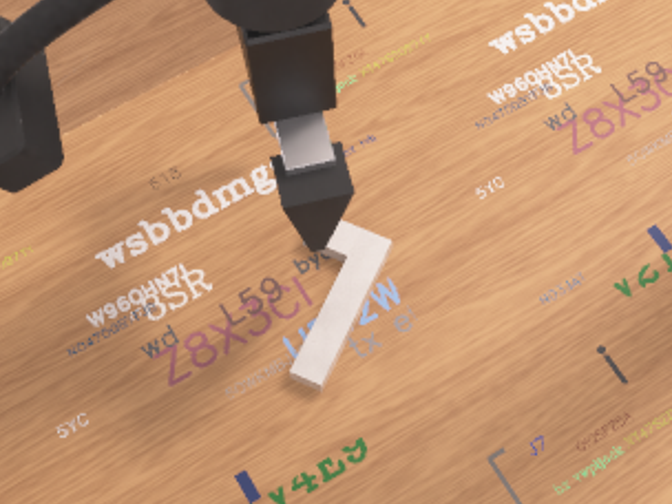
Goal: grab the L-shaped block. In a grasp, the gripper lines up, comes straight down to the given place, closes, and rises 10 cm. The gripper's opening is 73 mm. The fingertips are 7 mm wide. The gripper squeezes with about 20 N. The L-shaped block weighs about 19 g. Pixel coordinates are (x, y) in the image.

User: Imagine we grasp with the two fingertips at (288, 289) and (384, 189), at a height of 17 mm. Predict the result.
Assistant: A finger catches its edge, and pushes it aside.
